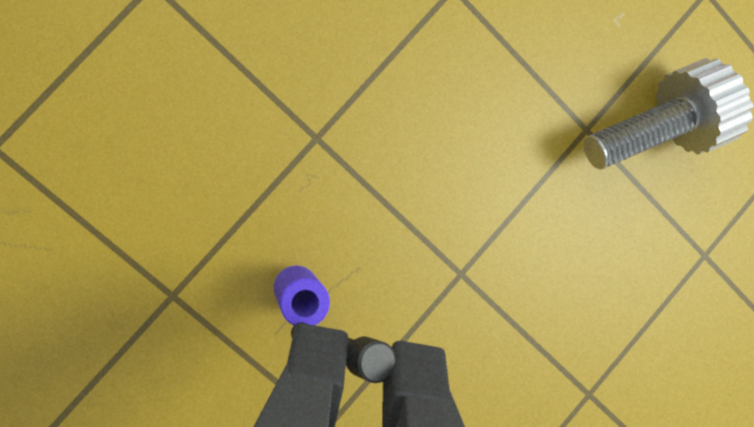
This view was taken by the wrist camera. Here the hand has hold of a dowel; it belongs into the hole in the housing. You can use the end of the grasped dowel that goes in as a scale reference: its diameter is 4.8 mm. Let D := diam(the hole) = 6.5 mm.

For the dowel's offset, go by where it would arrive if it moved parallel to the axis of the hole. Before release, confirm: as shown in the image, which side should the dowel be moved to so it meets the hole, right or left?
Right
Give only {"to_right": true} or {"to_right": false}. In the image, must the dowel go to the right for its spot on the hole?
{"to_right": true}
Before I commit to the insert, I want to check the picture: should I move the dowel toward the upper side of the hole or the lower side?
Move it toward the upper side in the picture.
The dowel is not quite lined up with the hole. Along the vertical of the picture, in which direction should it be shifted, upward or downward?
Upward
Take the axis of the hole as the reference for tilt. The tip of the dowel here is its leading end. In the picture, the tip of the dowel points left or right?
left
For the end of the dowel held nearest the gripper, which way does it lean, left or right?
right
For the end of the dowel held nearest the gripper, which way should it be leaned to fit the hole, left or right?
left
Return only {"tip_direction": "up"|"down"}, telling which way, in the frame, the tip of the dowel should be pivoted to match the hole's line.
{"tip_direction": "up"}
